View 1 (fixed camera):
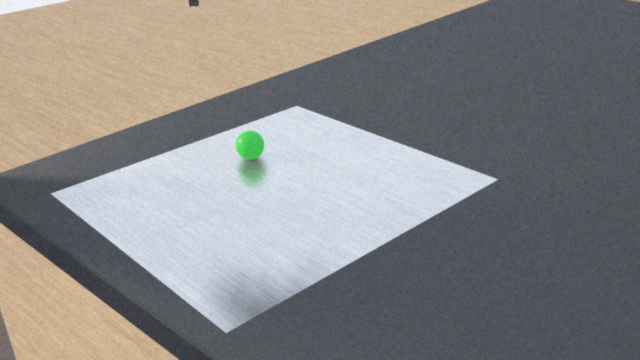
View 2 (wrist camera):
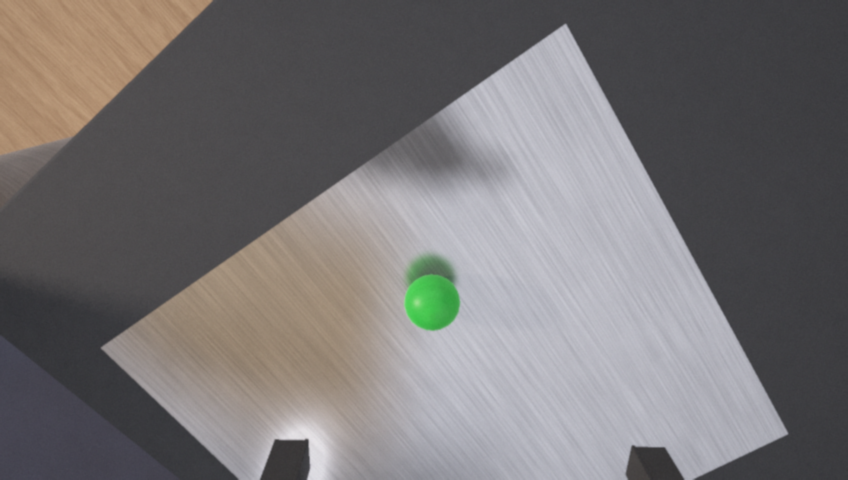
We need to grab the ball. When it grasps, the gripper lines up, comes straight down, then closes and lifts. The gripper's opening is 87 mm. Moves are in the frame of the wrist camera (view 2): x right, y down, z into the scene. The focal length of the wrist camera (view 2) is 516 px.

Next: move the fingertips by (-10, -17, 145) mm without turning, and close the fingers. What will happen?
It's held firmly, and lifts cleanly.

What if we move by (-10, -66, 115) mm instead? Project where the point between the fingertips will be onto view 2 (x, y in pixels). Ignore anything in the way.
(429, 225)

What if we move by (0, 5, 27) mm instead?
(462, 436)

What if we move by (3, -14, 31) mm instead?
(470, 375)
